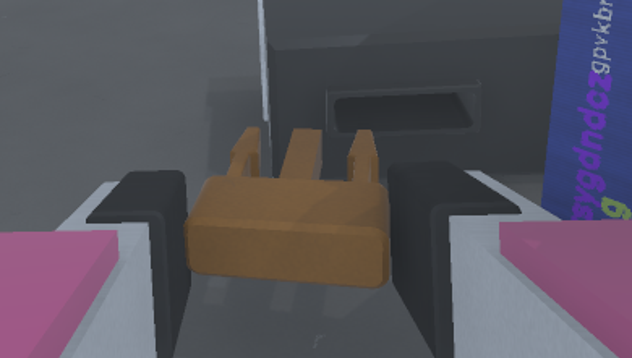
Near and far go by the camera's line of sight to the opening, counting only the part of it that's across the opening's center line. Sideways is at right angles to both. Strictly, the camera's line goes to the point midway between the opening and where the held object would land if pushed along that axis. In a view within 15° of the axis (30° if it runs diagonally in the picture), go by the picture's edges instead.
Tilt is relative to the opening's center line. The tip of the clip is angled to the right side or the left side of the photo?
It is angled to the right side.

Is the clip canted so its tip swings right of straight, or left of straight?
Right

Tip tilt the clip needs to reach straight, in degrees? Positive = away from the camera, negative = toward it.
-9°

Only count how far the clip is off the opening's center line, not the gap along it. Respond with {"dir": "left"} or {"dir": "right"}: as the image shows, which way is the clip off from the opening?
{"dir": "left"}

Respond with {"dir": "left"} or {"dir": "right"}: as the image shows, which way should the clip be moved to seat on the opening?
{"dir": "right"}

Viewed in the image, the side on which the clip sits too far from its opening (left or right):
Left
